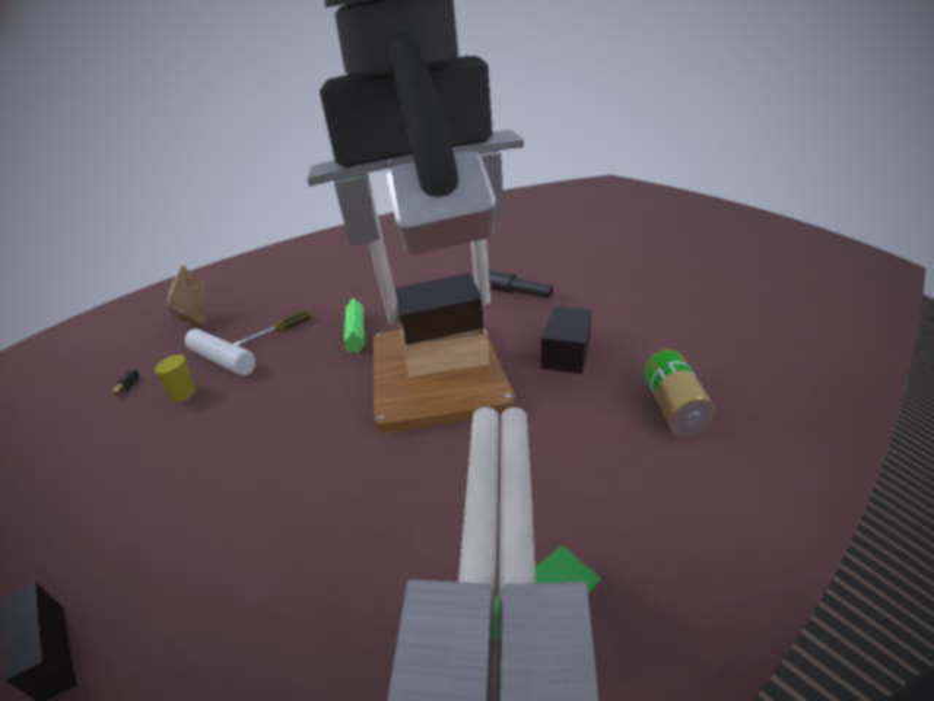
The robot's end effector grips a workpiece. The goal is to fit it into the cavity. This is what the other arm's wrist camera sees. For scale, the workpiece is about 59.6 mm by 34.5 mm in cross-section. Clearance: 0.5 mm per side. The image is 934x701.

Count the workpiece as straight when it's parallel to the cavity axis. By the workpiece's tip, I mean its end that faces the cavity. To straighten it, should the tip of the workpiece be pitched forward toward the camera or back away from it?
The tip should be pitched forward toward the camera.
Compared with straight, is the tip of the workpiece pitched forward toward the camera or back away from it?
The tip is pitched back away from the camera.
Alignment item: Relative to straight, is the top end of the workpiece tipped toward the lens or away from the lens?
The top end is tipped 13° toward the lens.
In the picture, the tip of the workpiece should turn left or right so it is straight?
left
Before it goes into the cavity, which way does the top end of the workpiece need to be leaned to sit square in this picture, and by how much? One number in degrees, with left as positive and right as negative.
-2°
